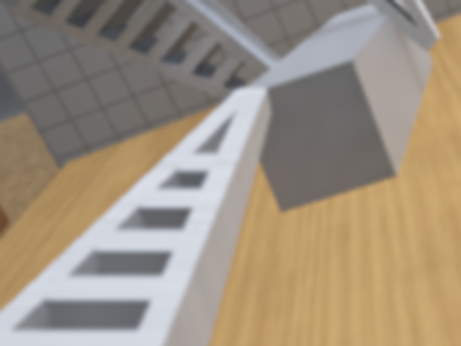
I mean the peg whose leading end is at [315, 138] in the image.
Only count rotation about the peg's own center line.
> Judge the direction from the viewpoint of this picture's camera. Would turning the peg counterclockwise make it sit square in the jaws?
Yes
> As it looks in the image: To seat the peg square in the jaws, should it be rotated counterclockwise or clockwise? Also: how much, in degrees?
28° counterclockwise
